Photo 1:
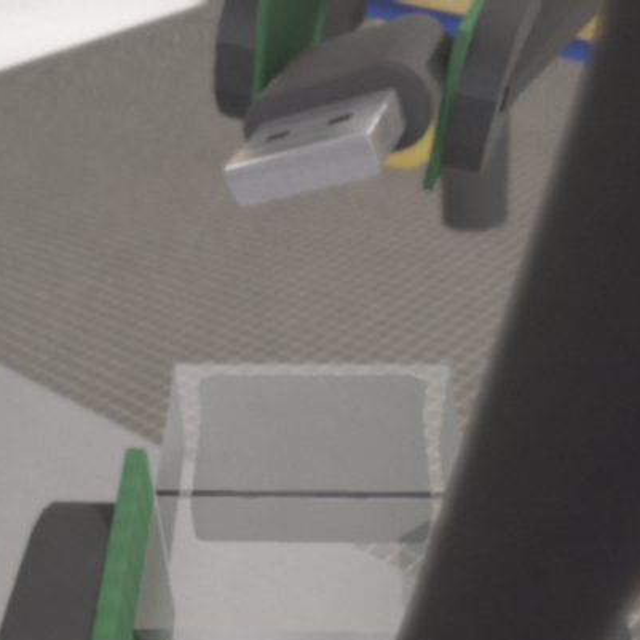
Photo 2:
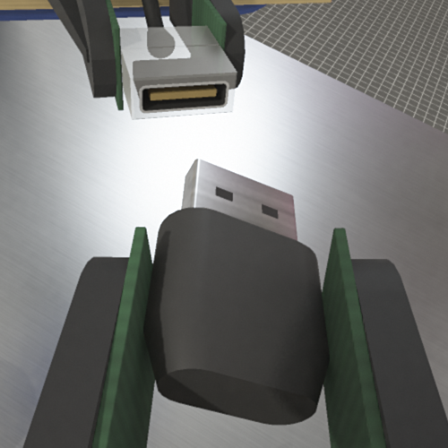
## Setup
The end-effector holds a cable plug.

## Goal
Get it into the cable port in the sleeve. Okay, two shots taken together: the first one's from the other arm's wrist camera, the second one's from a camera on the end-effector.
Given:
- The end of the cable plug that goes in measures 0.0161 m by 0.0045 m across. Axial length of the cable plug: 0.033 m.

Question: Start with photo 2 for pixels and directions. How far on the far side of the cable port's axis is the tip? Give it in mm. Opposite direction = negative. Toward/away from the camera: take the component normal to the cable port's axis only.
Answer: -1.3
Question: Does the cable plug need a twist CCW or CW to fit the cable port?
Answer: It needs a 21.5° twist CCW.
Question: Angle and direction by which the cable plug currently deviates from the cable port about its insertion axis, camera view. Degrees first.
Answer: 21.5° clockwise
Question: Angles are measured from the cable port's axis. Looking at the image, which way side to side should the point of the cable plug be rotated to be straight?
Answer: Left
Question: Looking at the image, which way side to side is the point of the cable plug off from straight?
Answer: Right
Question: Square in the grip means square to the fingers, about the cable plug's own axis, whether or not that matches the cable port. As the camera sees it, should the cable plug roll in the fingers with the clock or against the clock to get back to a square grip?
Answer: against the clock
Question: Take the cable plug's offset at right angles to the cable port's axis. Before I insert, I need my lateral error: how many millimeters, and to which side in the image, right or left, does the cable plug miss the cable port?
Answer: 2.0 mm, right
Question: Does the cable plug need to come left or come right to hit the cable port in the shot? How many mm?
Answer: Left, 2.0 mm
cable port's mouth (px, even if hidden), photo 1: (311, 402)
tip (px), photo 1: (299, 171)
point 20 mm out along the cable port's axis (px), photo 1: (311, 253)
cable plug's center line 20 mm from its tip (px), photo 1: (352, 96)
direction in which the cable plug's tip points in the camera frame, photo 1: [-0.33, 0.63, -0.71]
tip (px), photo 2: (239, 186)
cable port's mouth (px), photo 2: (184, 97)
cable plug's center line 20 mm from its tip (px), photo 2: (239, 298)
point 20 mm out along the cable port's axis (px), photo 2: (211, 156)
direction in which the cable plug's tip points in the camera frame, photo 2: [0.02, -0.70, 0.71]
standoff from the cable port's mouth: 31.0 mm
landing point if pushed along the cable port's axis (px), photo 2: (191, 87)
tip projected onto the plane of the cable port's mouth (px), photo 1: (294, 383)
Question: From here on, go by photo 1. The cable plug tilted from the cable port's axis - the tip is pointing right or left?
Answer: left
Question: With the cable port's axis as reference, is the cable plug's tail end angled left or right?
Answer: right
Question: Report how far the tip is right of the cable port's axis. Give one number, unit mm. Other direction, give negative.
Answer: -1.3
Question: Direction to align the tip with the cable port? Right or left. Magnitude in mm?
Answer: right, 1.3 mm
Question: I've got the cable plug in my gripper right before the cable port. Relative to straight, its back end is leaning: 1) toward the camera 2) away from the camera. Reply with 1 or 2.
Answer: 2
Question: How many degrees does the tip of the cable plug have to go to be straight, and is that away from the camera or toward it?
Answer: 4.6°, away from the camera
